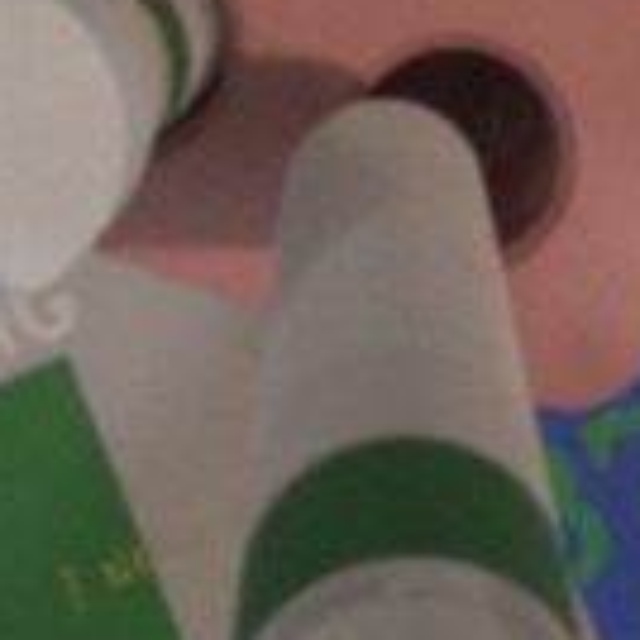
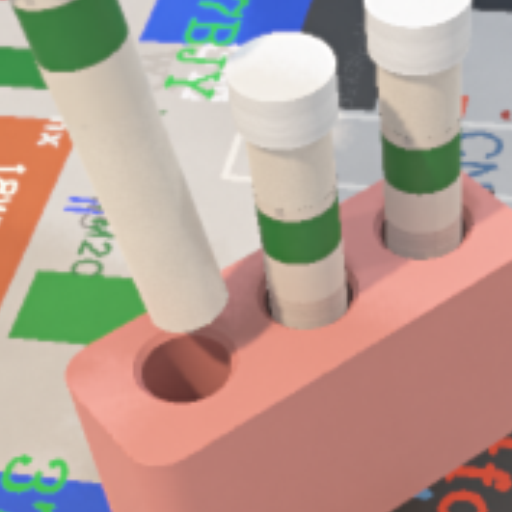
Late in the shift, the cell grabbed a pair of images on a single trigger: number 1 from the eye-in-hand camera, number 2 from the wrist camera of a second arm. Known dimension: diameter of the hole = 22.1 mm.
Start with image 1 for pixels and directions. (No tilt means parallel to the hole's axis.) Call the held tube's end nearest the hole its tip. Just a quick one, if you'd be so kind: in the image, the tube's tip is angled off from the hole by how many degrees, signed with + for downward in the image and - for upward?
-9°
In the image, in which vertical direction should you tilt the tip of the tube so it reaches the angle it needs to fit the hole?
Down
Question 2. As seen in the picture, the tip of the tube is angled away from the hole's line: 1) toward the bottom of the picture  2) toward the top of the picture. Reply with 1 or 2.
2
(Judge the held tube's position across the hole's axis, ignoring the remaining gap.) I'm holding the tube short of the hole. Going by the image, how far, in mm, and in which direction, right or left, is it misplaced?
7.0 mm, left
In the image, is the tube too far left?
Yes
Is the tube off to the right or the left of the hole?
It's off to the left.
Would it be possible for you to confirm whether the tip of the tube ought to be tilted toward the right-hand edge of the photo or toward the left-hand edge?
It ought to be tilted toward the right-hand edge.
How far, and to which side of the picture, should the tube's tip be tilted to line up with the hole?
3° to the right
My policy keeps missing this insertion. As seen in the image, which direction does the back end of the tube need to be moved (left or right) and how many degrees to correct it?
Left, 3 degrees
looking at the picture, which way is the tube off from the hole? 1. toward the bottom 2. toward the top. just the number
1
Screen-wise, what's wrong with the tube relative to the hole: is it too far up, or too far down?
It's too far down on the screen.
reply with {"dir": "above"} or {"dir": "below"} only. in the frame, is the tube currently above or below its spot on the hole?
{"dir": "below"}
